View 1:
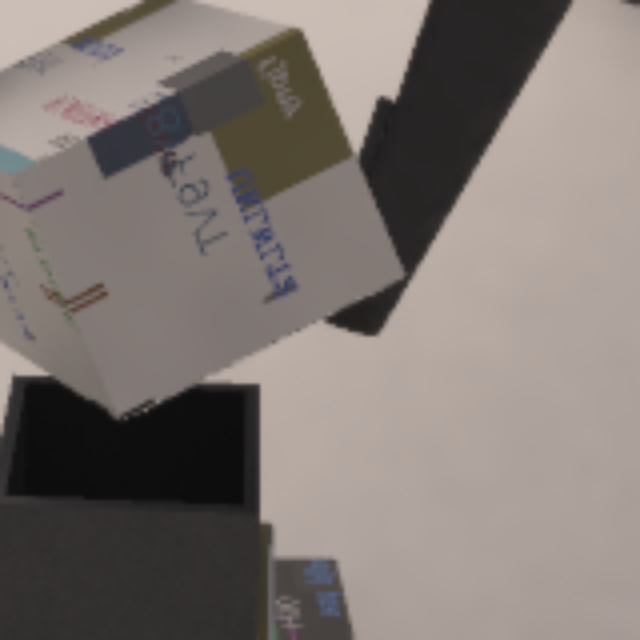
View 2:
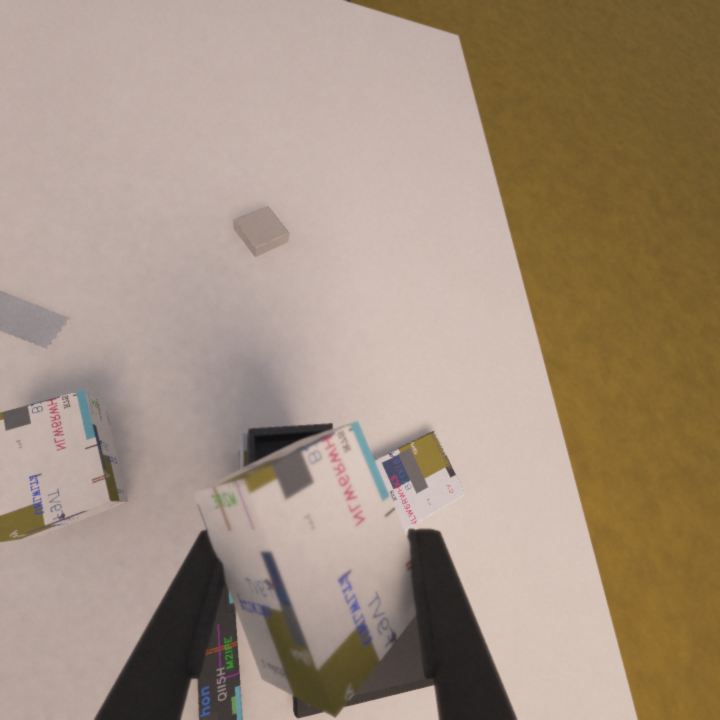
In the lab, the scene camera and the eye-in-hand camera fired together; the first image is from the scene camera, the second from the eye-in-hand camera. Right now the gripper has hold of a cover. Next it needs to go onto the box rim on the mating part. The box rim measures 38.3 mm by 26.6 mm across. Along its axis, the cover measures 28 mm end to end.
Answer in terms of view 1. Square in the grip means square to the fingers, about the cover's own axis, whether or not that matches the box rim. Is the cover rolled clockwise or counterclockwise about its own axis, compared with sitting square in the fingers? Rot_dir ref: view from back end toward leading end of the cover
counterclockwise

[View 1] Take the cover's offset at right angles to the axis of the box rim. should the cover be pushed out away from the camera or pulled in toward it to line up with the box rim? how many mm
pulled in toward the camera, 13.1 mm

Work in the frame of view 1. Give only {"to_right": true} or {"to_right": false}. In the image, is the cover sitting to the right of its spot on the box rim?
{"to_right": true}

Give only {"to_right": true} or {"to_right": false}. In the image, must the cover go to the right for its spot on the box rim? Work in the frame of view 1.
{"to_right": false}

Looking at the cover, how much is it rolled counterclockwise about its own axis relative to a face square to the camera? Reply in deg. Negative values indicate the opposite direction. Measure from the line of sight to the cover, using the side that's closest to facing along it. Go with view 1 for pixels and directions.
+13

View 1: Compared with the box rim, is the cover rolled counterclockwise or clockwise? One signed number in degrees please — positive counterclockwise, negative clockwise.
+21

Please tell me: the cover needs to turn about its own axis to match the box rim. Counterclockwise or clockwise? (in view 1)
clockwise

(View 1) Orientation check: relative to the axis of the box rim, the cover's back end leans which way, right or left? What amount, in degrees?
left, 24°

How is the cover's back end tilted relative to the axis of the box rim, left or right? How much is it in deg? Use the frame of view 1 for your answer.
left, 24°
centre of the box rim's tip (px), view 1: (130, 441)
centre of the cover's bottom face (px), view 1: (192, 311)
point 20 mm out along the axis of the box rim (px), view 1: (134, 255)
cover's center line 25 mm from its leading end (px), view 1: (100, 99)
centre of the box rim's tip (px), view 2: (295, 489)
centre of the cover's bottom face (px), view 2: (282, 543)
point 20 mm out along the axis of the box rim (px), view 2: (307, 485)
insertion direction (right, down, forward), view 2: [-0.27, 0.36, 0.89]
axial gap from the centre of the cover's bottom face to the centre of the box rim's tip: 9.8 mm
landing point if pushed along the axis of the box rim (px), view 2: (278, 540)
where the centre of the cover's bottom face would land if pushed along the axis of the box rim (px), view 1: (190, 399)
